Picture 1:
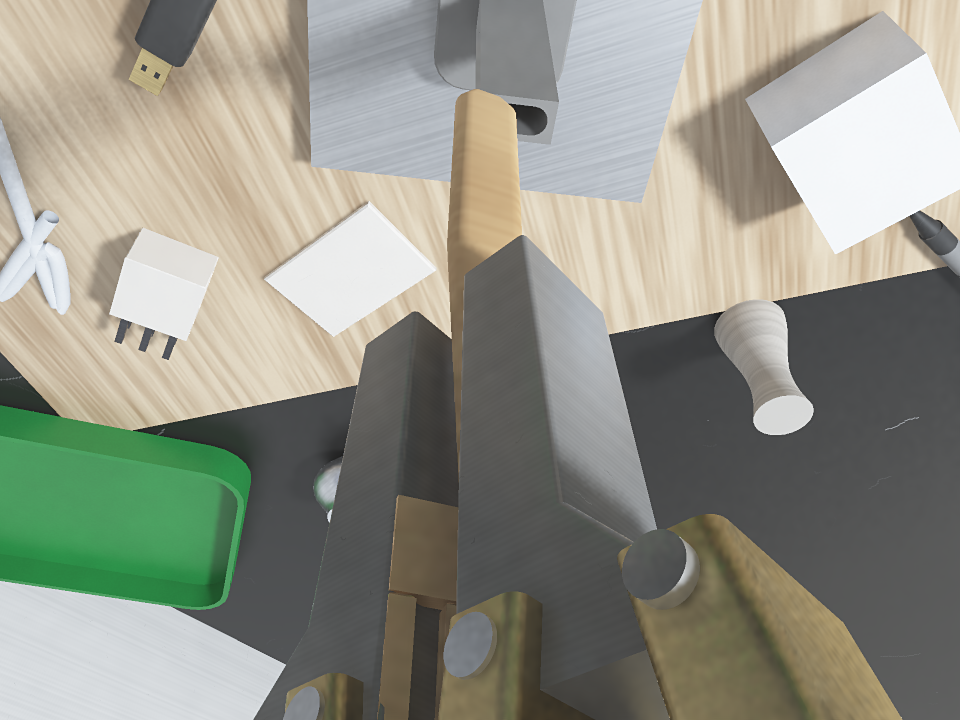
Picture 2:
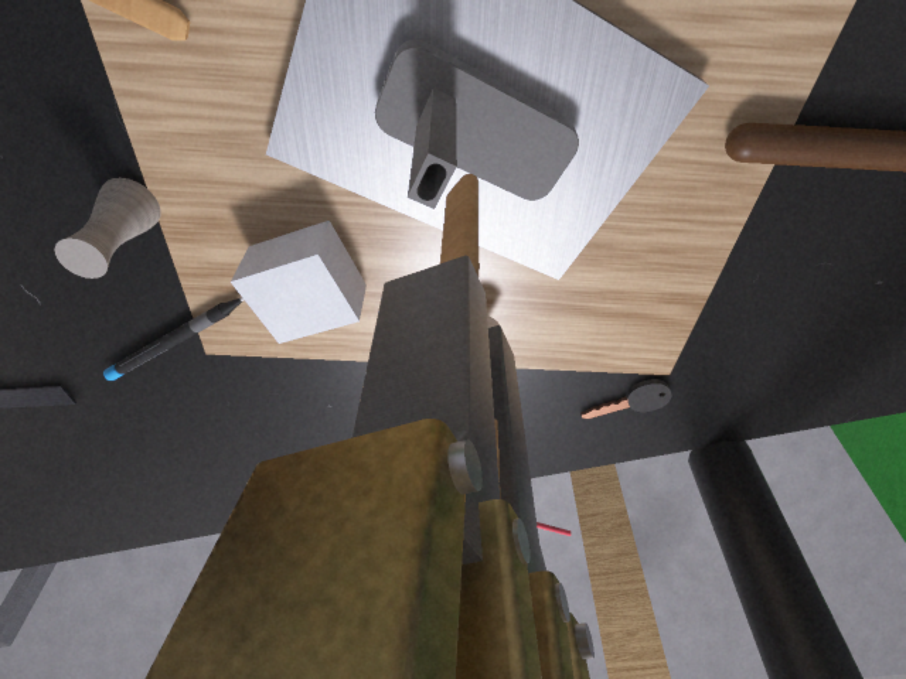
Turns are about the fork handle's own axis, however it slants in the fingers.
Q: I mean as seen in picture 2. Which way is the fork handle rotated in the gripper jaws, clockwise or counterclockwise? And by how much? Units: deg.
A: 28° counterclockwise
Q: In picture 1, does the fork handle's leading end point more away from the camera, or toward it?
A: Away
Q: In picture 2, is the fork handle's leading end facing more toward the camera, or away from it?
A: Away
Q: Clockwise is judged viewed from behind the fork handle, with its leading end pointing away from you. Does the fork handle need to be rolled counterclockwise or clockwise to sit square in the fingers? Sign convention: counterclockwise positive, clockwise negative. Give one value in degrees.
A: -28
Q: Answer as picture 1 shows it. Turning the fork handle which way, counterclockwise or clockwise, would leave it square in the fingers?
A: Clockwise
